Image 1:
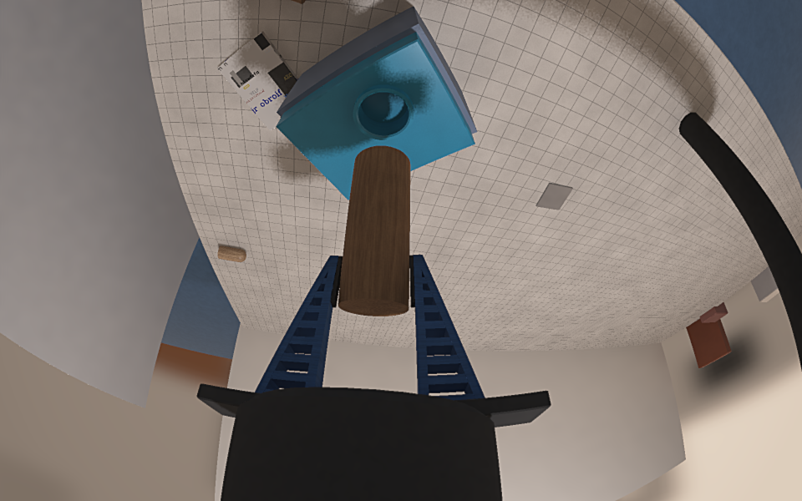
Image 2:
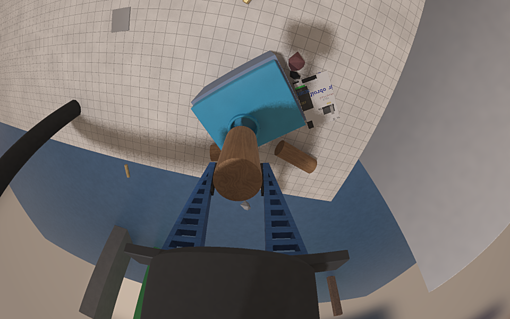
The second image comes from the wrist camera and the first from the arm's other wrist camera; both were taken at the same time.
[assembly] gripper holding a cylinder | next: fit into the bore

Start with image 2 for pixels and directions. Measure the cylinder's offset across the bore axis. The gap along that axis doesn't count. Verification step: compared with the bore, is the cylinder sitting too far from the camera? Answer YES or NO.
NO
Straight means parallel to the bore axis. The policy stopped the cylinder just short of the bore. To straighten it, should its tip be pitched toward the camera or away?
Its tip should be pitched toward the camera.
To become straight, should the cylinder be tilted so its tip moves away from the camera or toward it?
It should be tilted so its tip moves toward the camera.
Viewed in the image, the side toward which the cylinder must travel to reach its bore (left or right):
Right
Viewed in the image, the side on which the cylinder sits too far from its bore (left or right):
Left
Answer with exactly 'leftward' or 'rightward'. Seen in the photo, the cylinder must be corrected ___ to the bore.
rightward
